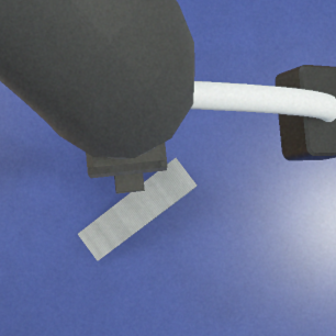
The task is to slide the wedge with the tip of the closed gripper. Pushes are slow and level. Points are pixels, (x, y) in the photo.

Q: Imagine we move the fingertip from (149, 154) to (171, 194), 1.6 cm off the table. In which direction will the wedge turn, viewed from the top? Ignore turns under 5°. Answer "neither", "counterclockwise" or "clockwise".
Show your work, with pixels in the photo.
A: In the photo, it goes mostly down.
The center of mass is at (149, 200).
The push's line passes right of the center of mass.
Pushing down, right of the center of mass, turns it clockwise.
Answer: clockwise
